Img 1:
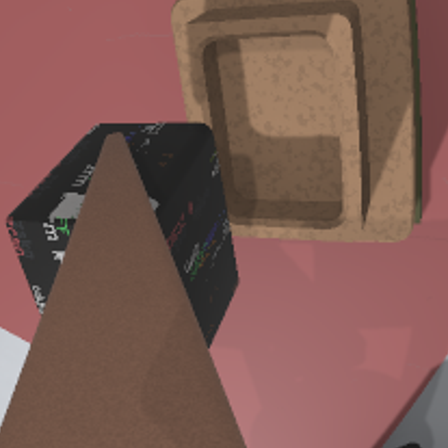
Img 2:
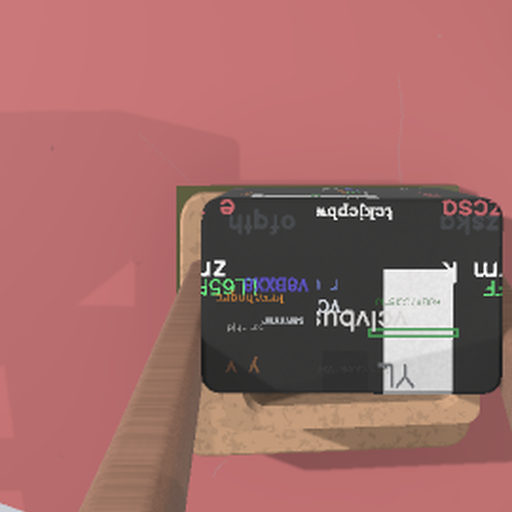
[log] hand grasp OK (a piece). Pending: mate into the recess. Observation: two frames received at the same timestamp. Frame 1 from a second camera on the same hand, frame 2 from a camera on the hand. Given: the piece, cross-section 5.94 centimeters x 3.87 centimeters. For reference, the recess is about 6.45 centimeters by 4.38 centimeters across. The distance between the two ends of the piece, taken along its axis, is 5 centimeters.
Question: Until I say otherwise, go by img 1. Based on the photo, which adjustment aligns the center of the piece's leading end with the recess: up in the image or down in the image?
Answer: up
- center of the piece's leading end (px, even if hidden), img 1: (168, 208)
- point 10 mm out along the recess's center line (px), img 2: (361, 340)

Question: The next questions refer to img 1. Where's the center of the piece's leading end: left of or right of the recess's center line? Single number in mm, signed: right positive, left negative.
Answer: -23
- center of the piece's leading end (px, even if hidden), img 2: (339, 262)
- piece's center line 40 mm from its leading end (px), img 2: (349, 288)
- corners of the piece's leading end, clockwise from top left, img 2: (228, 191), (450, 191), (449, 333), (227, 333)
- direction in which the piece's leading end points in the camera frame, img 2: [0.00, -0.01, 1.00]
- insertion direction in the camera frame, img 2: [-0.12, 0.00, 0.99]
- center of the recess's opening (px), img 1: (273, 135)
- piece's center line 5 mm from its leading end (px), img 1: (162, 217)
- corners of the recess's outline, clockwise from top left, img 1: (197, 43), (330, 35), (343, 224), (222, 219)
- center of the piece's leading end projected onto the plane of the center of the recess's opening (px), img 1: (204, 164)
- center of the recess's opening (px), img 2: (355, 332)
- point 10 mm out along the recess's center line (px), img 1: (265, 146)

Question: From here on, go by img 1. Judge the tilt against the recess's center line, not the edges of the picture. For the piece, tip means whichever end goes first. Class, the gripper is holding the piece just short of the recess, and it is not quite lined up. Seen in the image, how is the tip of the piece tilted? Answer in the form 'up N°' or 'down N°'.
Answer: up 7°
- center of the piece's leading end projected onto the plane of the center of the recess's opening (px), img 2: (320, 248)

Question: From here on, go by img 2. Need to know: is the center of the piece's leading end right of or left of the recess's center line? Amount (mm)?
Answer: left, 11 mm

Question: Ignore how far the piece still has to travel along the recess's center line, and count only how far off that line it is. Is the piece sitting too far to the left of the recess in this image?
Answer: Yes

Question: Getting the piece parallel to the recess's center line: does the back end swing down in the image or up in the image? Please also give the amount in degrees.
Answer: 0°
